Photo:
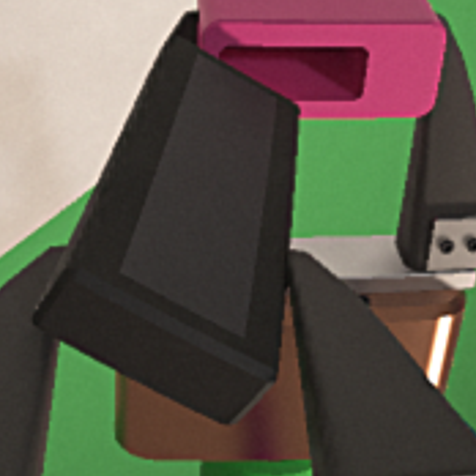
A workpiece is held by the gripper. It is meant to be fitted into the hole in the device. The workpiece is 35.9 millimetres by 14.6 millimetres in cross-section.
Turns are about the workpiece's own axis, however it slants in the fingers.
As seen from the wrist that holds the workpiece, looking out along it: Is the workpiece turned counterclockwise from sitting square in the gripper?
no
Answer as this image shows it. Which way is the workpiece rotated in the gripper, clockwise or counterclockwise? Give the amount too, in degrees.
27° clockwise
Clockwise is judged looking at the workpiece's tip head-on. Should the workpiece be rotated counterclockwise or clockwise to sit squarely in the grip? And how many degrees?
27° clockwise
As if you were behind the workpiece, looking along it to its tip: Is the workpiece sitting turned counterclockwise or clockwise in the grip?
clockwise
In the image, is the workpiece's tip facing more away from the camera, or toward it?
away
